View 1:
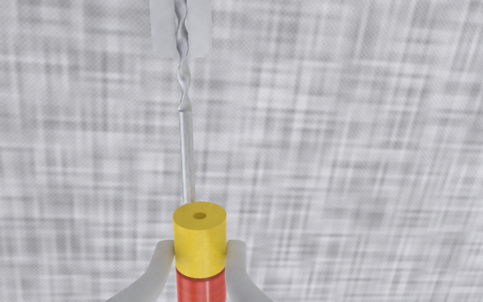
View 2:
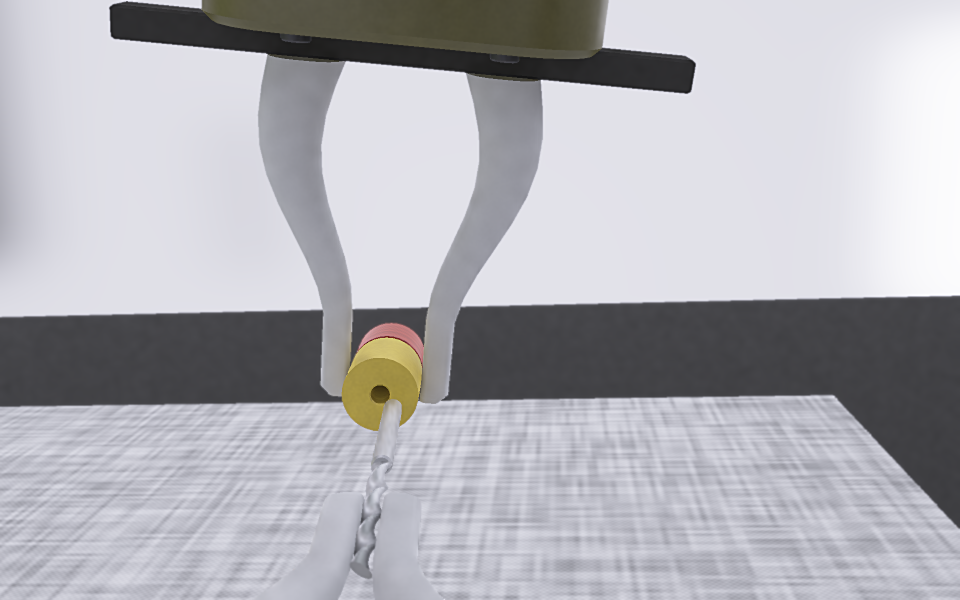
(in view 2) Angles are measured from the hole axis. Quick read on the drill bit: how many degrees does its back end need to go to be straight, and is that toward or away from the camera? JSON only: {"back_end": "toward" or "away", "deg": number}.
{"back_end": "toward", "deg": 2}
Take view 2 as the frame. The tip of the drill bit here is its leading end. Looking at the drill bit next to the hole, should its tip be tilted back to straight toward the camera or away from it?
Its tip should be tilted back away from the camera.
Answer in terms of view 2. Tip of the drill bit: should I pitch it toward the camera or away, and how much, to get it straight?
Away, 2°
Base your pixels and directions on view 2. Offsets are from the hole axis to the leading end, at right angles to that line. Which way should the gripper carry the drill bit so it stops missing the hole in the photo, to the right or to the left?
It should carry it to the left.
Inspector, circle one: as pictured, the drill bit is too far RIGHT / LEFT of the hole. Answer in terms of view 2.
Right
